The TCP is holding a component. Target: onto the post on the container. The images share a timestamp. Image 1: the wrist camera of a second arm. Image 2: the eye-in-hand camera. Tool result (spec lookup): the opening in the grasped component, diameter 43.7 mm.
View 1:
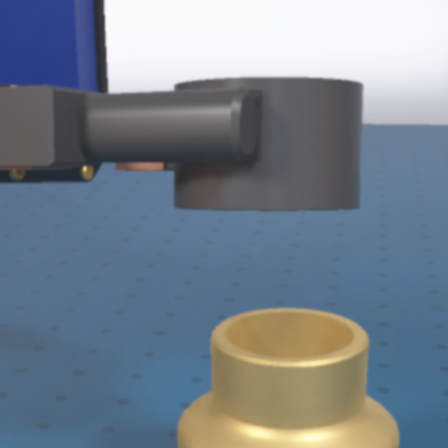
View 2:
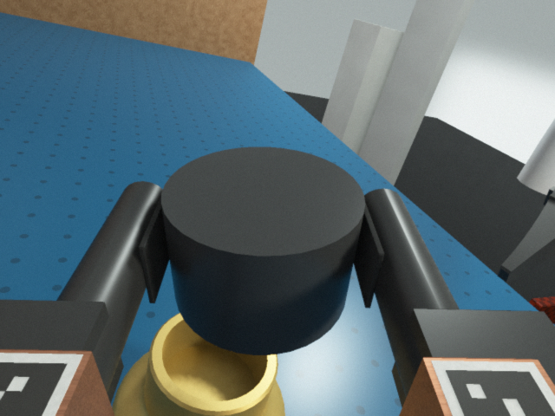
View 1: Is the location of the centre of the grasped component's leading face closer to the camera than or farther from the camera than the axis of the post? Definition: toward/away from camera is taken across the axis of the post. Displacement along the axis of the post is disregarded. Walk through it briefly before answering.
View 1: lower end at [265, 207], post at [289, 333]
View 2: lower end at [261, 281], post at [216, 351]
Let g be the gap along the axis, d the offset away from view 1's camera, and s the offset to the right in view 1
s ≈ -6.8 mm
In view 1 it looks 31.5 mm out along the axis: 0.93 g + 0.36 d = 31.5
In view 2 it looks 7.4 mm across the axis (right is positive): -0.89 d - 0.46 s = 7.4
Solving: g = 35.7 mm, d = -4.8 mm
=> Closer

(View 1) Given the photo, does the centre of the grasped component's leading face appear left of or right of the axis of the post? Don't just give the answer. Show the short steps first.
Lower end at [265, 207], post at [289, 333]
Gap along the axis ≈ 35.6 mm
Pushed straight on, it lands at [263, 339]
Its miss has a component of 25.5 px left
Scale that way ≈ 3.76 px/mm
Offset = 25.5 / 3.76 = 6.8 mm
=> Left

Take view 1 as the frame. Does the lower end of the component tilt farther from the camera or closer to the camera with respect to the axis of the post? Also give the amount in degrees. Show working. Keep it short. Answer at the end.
If it were straight, the component would be seen about 76° from end-on
It's seen about 88° from end-on
Its rear end leans 88 - 76 = 12° farther from the camera, so its lower end points closer to the camera
=> Closer, 12°

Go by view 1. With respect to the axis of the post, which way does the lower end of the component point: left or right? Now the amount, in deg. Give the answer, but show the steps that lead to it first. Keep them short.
Lower end at [265, 207]
20 mm back along its center line: [267, 126]
If it were straight, that would be at [267, 127]
The difference has a component of 0.1 px left
At about 4.07 px/mm, that's 0.1 / 4.07 = 0.0 mm
Its rear end leans asin(0.0 / 20) = 0° that way
=> 0°
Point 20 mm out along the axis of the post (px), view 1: [291, 262]
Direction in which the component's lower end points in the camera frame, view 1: [0.00, 0.98, 0.18]
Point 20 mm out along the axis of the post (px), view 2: [227, 307]
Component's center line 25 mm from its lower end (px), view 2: [263, 206]
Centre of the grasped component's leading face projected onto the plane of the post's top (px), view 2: [236, 366]

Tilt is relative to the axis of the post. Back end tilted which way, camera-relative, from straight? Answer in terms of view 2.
Toward the camera.

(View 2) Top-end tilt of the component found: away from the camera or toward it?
The top end is tilted 6° toward the camera.
